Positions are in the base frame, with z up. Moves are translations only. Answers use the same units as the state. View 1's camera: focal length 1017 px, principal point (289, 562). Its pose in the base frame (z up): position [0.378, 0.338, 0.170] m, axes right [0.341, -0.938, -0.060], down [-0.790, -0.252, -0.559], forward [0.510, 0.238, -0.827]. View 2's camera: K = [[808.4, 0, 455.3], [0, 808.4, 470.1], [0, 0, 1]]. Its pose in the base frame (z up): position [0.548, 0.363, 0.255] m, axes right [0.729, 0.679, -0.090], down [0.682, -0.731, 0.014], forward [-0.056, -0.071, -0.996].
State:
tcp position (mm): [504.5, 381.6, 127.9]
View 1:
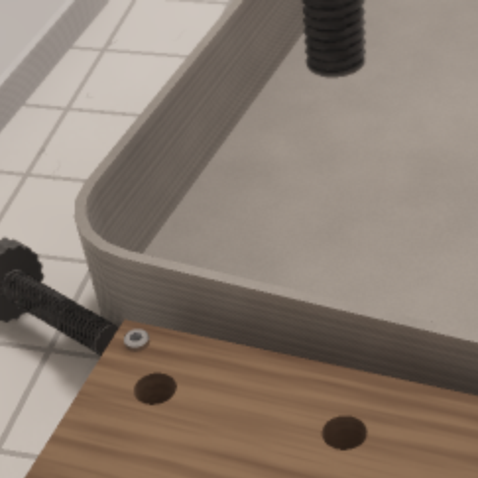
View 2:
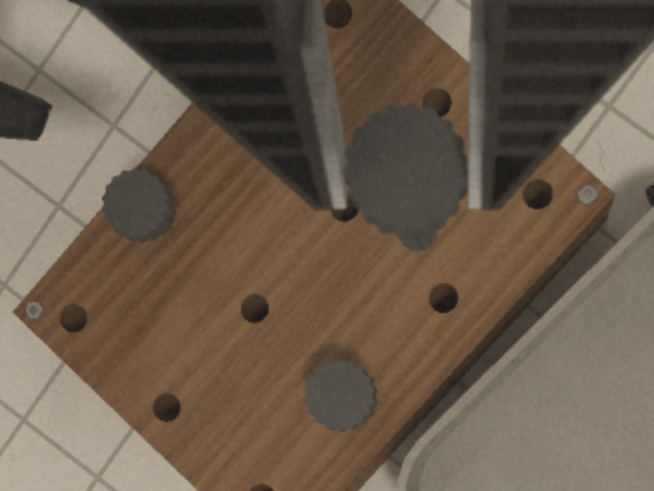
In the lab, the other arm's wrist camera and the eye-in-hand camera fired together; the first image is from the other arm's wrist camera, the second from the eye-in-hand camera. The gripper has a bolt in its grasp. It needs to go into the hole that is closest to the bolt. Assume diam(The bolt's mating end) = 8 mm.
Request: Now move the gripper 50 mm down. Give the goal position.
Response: [504.5, 381.6, 77.9]
